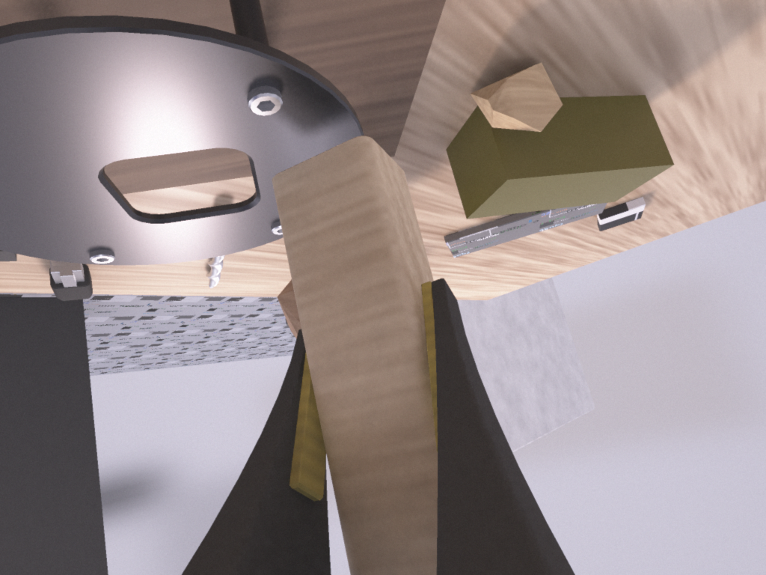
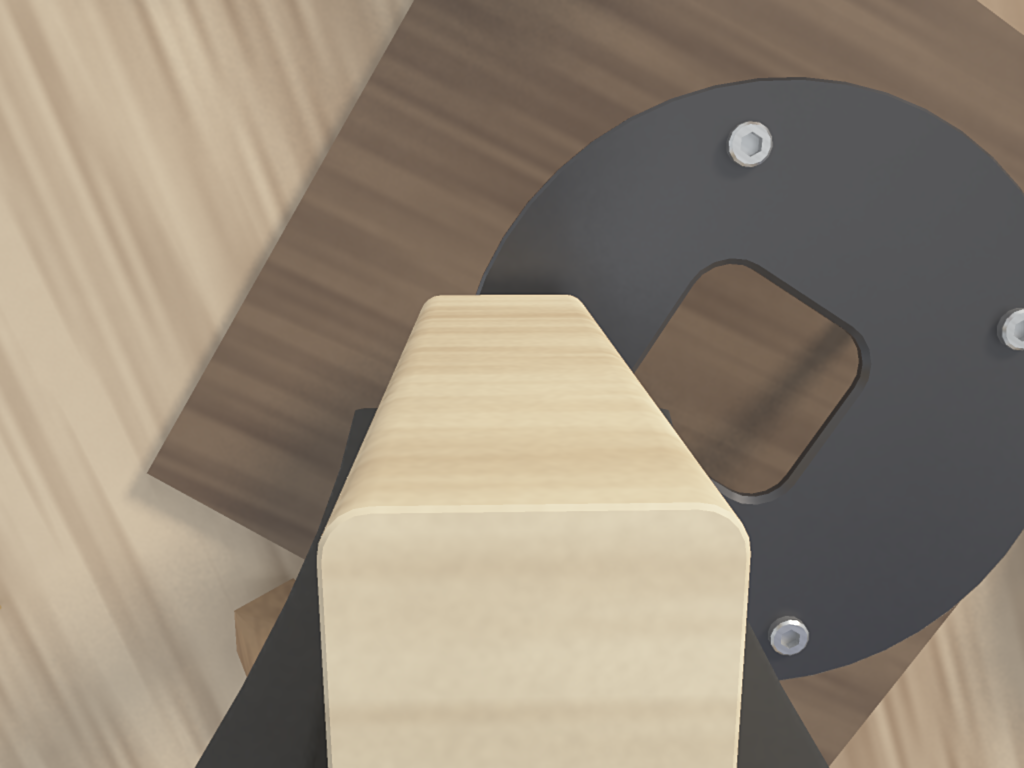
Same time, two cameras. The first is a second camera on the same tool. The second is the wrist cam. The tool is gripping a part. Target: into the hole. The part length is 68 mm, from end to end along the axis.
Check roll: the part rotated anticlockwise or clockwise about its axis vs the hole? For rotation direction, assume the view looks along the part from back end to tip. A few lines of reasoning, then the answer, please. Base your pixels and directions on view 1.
Across its tip, its midline runs from [296, 195] to [389, 154]
Matched to the hole, that would run from [288, 183] to [392, 168]
So it's rolled about 32° anticlockwise
=> anticlockwise
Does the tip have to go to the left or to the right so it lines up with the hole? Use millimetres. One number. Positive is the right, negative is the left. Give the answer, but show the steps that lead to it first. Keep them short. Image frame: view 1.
Tip at [341, 175], hole at [188, 190]
Gap along the axis ≈ 9.0 mm
Pushed straight in, it lands at [331, 133]
Its miss has a component of 150.7 px to the right
Scale that way ≈ 5.17 px/mm
Offset = 150.7 / 5.17 = 29.1 mm
=> -29.1
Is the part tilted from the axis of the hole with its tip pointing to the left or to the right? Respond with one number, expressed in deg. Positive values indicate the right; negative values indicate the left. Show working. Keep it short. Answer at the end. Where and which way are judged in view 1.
Tip at [341, 175]
50 mm back along its center line: [407, 453]
If it were straight, that would be at [407, 453]
The difference has a component of 0.0 px to the left
At about 6.12 px/mm, that's 0.0 / 6.12 = 0.0 mm
Its back end leans asin(0.0 / 50) = 0° that way
=> 0
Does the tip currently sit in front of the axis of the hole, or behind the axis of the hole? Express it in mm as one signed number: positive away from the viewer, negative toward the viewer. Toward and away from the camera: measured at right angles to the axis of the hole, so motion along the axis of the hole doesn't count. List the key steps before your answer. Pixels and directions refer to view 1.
View 1: tip at [341, 175], hole at [188, 190]
View 2: tip at [503, 375], hole at [744, 385]
Let g be the gap along the axis, d the offset away from view 1's camera, and s the offset to the right in view 1
s ≈ 29.1 mm
In view 1 it looks -0.7 mm out along the axis: 0.88 g + 0.47 d - 0.07 s = -0.7
In view 2 it looks 17.5 mm across the axis (down is positive): -0.99 d + 0.12 s = 17.5
Solving: g = 9.1 mm, d = -14.1 mm
=> -14.1
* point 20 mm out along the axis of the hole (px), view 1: [202, 282]
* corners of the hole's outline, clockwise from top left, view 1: [91, 166], [245, 146], [259, 207], [142, 225]
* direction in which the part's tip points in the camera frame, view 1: [-0.23, -0.95, 0.23]
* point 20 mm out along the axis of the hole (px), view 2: [795, 427]
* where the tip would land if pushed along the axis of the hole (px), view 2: [502, 360]
